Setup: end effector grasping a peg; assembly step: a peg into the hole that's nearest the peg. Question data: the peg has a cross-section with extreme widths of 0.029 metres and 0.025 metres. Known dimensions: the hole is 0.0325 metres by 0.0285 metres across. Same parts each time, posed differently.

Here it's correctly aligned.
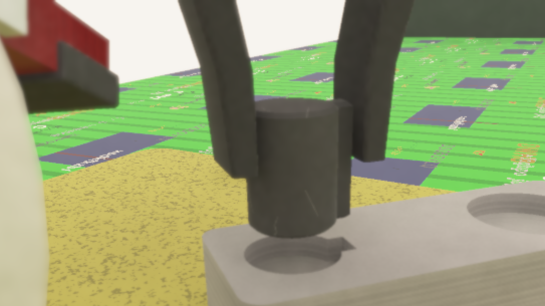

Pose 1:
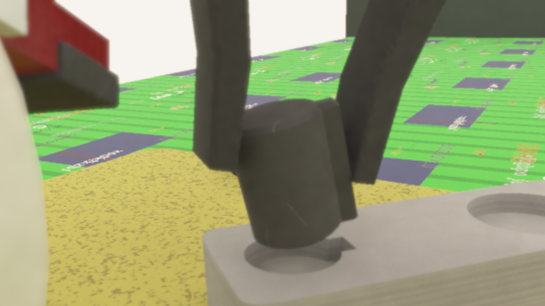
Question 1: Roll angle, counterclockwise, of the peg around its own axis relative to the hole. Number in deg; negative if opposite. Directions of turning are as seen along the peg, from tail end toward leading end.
-17.0
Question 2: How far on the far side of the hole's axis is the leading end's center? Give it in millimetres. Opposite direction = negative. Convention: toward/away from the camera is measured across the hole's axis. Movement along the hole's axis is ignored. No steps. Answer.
-4.1
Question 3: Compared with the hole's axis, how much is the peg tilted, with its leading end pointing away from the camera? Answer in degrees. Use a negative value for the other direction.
4.7

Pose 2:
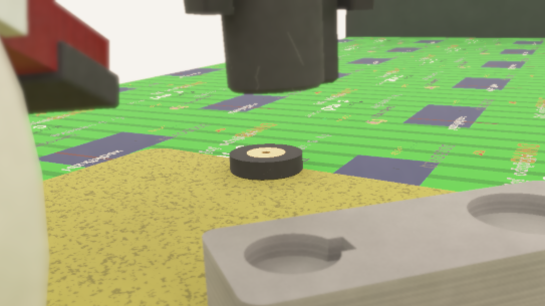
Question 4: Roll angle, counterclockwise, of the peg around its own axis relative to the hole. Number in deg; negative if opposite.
1.9
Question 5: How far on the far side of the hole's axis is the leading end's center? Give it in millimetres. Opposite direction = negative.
1.2
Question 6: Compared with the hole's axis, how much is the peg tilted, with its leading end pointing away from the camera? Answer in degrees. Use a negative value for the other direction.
-1.9

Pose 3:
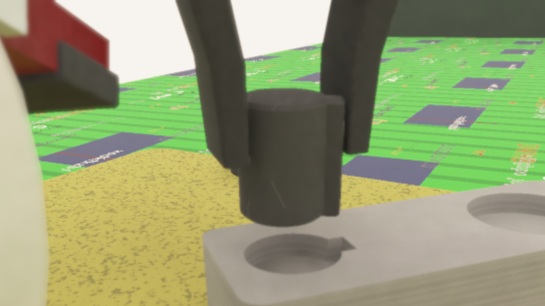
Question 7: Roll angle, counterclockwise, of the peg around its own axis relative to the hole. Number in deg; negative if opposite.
-28.8
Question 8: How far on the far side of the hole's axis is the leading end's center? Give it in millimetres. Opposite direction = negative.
5.0
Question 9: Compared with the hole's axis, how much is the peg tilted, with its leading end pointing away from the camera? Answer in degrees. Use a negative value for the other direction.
2.5

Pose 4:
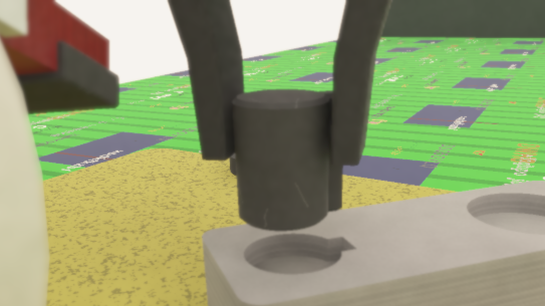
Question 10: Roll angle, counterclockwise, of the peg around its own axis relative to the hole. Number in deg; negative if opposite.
-0.6
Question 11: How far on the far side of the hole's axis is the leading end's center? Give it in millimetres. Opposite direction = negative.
-0.8
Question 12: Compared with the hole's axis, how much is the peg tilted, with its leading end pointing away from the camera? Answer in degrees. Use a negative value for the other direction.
0.0
